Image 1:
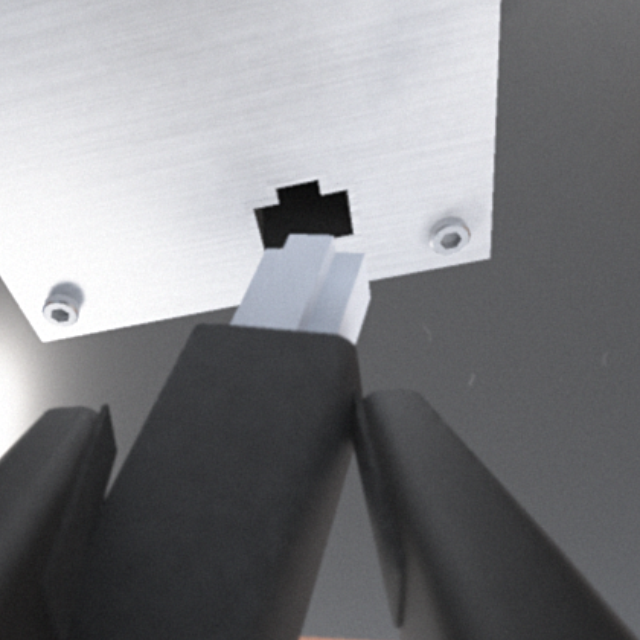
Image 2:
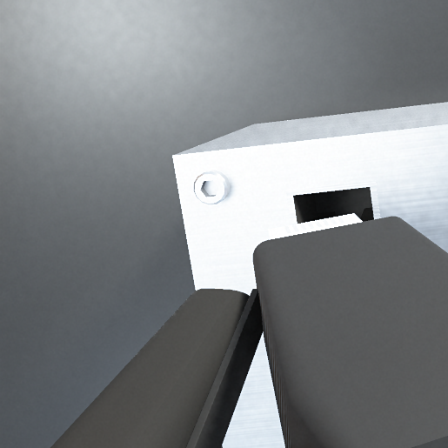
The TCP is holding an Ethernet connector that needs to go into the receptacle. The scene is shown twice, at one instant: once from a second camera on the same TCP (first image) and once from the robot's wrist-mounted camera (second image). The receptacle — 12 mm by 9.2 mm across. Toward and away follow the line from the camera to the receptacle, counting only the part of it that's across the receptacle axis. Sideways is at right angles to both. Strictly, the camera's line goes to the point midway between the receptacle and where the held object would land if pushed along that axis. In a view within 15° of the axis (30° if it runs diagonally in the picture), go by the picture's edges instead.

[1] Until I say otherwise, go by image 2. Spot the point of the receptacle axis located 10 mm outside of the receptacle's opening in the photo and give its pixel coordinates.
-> [323, 232]
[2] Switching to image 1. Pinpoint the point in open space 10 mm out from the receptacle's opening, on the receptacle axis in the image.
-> [310, 271]
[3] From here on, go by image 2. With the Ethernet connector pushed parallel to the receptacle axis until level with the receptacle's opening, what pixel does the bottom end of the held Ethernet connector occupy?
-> [328, 220]
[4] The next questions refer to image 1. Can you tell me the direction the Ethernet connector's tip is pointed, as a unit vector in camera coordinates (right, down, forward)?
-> [0.31, -0.76, 0.57]
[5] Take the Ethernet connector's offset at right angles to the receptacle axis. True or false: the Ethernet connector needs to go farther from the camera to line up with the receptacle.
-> True
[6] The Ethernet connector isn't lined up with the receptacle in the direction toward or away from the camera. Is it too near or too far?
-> Too near
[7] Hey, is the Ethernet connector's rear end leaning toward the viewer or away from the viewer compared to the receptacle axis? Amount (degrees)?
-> away, 1°
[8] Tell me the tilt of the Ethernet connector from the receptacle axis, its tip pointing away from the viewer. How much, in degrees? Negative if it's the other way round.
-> -1
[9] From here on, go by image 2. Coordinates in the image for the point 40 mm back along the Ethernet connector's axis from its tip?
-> [407, 395]
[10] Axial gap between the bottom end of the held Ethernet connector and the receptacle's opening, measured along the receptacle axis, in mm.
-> 12 mm
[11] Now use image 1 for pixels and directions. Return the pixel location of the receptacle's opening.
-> [304, 221]
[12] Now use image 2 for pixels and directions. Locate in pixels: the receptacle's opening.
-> [334, 212]
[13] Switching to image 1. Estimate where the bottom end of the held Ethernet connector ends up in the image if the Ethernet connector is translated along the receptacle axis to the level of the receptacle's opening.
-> [310, 213]
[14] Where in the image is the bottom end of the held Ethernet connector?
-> [318, 272]
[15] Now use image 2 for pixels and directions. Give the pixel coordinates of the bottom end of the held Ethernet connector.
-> [314, 244]
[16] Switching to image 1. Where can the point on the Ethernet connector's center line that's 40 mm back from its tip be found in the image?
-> [193, 589]
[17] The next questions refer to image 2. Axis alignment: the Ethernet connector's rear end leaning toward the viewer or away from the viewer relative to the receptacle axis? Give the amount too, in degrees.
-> toward, 12°
